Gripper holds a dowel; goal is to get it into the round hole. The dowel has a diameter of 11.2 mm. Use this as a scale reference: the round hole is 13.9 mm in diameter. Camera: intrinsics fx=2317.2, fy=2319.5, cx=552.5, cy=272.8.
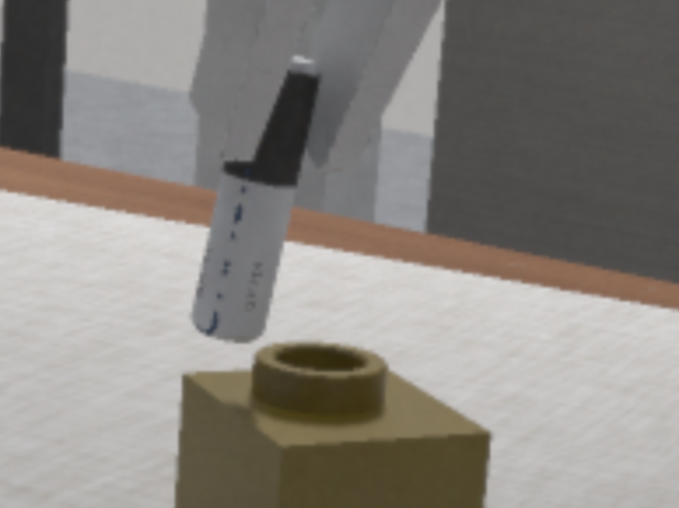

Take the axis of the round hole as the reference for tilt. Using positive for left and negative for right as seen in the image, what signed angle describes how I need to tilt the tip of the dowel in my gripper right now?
-8°
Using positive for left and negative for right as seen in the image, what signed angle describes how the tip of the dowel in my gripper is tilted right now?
8°
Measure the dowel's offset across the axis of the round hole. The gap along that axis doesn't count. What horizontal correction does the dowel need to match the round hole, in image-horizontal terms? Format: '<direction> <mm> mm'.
right 15 mm
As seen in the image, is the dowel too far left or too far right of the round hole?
Too far left
